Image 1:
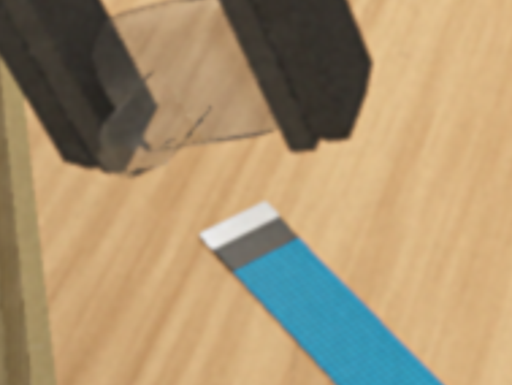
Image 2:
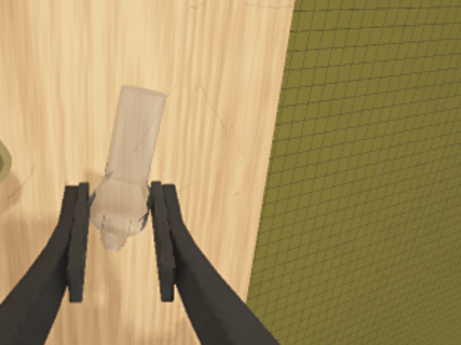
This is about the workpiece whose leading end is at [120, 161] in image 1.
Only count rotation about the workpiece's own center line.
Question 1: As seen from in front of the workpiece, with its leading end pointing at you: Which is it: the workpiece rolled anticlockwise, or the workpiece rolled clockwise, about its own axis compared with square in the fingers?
Anticlockwise
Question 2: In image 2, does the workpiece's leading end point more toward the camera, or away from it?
Away
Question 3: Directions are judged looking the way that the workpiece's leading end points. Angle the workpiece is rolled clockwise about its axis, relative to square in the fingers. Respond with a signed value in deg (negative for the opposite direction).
9.3
